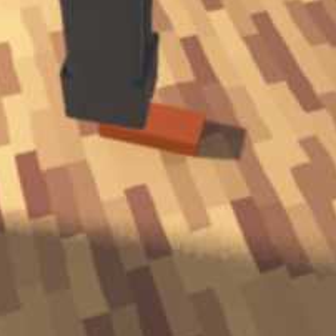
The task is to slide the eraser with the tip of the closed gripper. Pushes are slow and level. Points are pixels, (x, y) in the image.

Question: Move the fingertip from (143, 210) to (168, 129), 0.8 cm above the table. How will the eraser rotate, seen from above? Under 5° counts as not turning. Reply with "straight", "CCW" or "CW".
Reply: CCW

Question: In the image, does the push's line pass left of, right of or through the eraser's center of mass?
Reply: Right of it

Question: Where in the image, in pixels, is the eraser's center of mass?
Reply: (152, 124)

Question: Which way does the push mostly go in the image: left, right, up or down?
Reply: up
